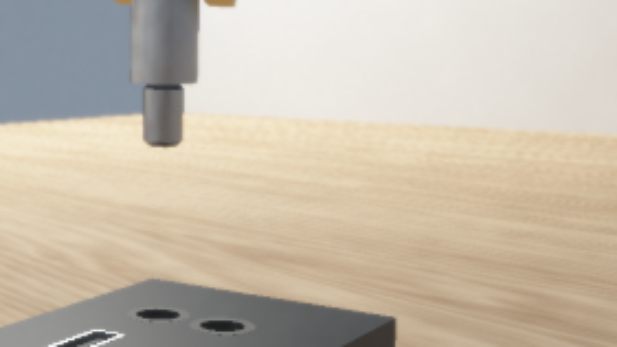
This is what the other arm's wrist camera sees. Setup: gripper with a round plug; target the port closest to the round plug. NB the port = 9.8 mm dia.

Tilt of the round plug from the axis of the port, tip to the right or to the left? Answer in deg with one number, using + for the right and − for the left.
0
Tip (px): (162, 145)
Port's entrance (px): (158, 314)
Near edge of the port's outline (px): (158, 320)
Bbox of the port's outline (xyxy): [136, 309, 180, 320]
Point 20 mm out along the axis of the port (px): (160, 225)
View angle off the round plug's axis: 83 degrees
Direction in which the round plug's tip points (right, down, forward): [-0.02, 0.99, 0.12]
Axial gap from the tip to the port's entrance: 37.7 mm
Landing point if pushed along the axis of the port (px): (158, 314)
